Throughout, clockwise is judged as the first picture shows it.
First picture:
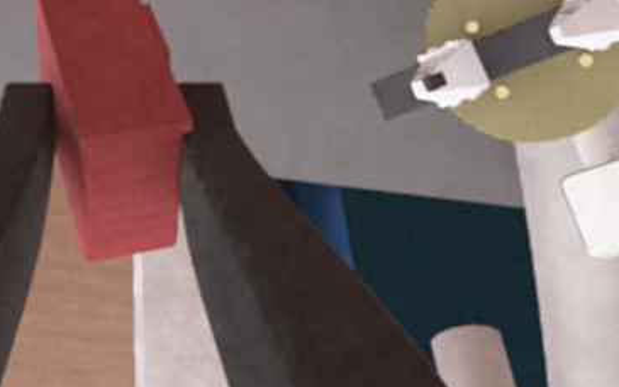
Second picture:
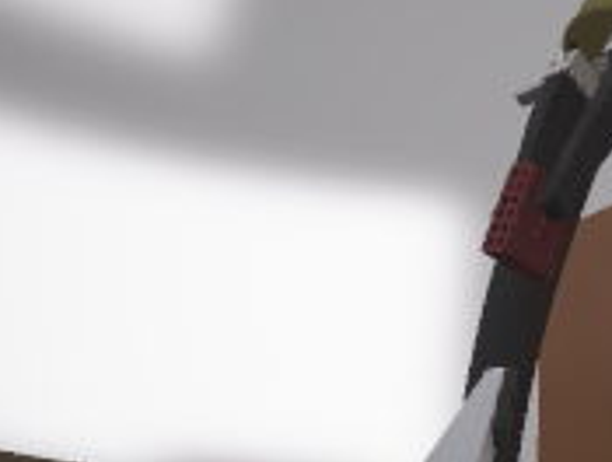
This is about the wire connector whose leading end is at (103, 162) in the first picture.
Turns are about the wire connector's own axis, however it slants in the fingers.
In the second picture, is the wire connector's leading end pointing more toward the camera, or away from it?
Toward

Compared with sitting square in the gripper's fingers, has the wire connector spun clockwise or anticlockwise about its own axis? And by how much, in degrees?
Anticlockwise, 13°

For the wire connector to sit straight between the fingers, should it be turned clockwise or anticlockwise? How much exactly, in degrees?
Clockwise, 13°
